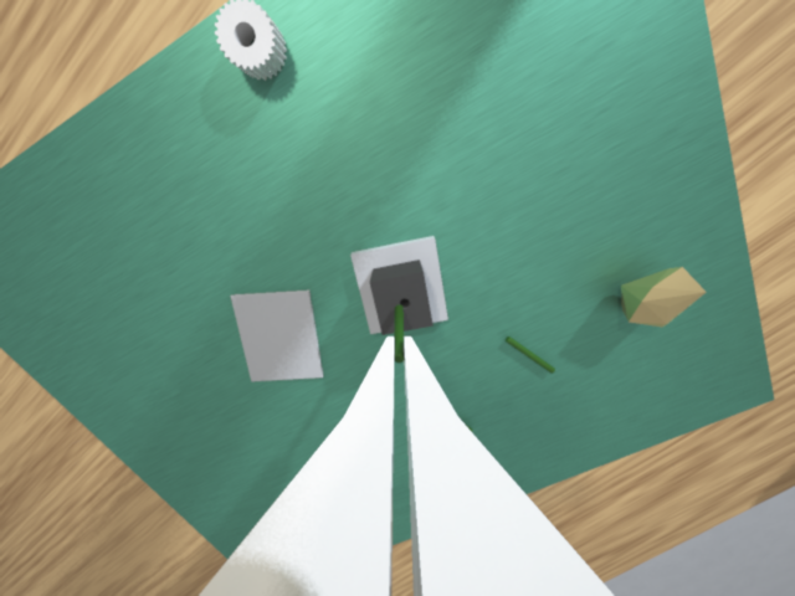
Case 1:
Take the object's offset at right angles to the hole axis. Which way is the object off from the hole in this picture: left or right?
left
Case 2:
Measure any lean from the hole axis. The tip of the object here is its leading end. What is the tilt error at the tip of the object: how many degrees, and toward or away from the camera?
8° toward the camera
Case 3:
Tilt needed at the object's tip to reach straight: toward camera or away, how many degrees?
Away, 8°
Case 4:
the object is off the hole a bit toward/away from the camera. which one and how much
away, 1.8 mm
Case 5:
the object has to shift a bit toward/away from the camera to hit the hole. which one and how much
toward, 1.8 mm
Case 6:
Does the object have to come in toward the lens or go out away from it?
in
